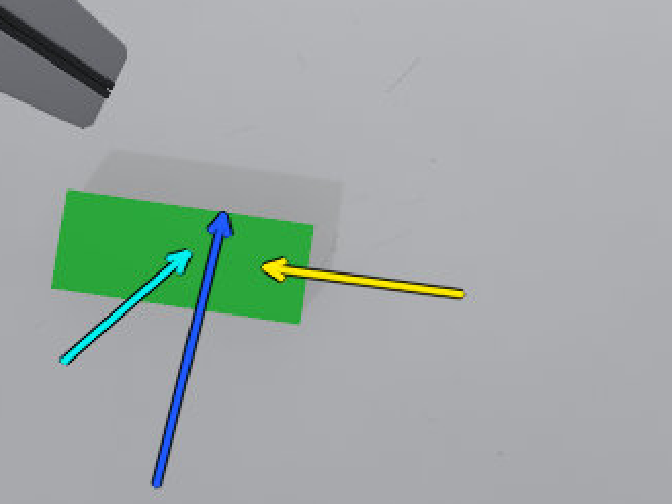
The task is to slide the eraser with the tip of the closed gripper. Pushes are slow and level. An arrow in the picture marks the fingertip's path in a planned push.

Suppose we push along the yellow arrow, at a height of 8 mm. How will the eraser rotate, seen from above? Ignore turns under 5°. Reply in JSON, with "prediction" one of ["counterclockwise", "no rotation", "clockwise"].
{"prediction": "no rotation"}
